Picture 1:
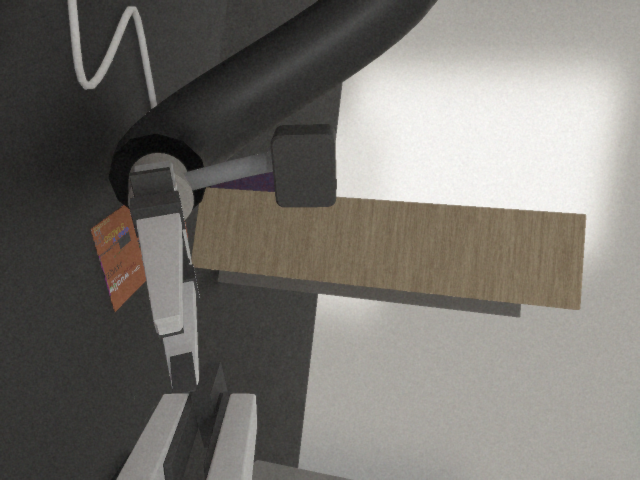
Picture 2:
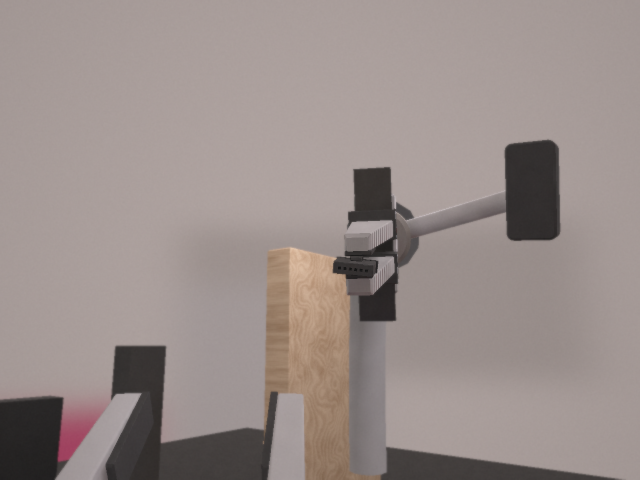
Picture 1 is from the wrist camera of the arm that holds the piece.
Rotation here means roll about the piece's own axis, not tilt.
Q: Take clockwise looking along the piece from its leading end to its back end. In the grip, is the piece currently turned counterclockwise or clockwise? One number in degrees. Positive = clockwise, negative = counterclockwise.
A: +7

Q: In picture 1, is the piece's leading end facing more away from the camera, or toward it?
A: away
